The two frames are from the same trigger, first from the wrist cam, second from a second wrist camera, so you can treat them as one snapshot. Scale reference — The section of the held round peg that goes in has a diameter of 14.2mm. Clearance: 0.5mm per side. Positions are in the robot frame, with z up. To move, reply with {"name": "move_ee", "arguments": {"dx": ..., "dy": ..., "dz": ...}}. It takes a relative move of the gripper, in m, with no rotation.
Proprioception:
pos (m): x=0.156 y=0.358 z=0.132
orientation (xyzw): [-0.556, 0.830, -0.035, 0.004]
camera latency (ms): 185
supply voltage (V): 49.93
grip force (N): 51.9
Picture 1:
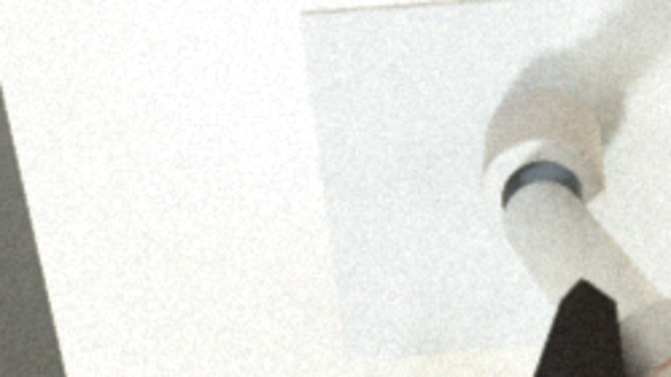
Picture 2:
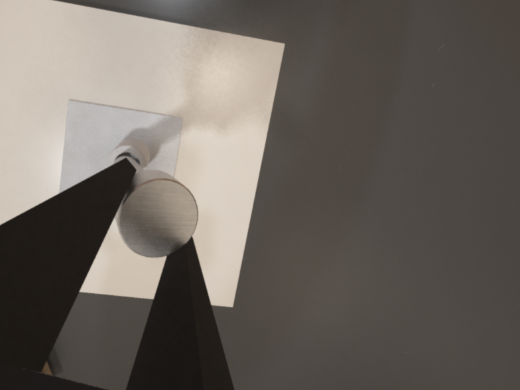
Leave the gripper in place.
{"name": "move_ee", "arguments": {"dx": 0.000, "dy": 0.000, "dz": 0.000}}

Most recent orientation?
[-0.556, 0.830, -0.035, 0.004]
